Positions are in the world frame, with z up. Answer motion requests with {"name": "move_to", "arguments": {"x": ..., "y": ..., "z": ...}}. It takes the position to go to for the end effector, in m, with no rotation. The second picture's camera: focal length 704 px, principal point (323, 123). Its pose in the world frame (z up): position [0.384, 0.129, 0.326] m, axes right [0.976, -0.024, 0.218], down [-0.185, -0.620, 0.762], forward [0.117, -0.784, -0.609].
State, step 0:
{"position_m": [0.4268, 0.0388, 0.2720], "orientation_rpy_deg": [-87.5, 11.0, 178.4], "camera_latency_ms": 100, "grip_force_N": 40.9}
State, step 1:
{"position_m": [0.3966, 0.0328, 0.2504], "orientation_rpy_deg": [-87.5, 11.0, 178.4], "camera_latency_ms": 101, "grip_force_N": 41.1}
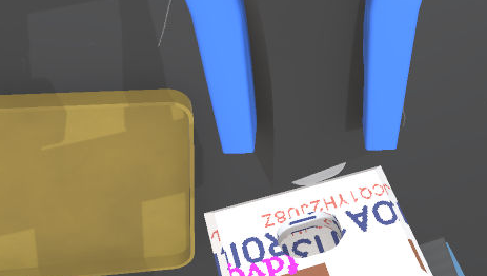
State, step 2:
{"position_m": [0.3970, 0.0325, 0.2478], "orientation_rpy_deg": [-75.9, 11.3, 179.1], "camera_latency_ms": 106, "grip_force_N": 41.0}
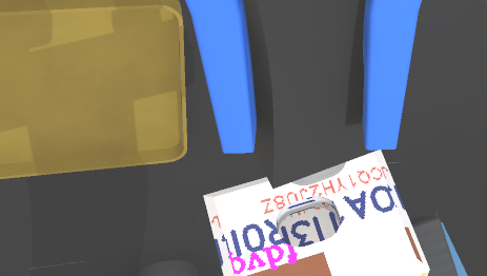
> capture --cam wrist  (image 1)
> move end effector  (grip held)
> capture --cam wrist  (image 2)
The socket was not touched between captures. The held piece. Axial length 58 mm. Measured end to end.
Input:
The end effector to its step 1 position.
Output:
{"name": "move_to", "arguments": {"x": 0.3966, "y": 0.0328, "z": 0.2504}}
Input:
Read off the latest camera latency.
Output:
106 ms
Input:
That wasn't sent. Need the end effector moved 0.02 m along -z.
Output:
{"name": "move_to", "arguments": {"x": 0.3970, "y": 0.0325, "z": 0.2278}}
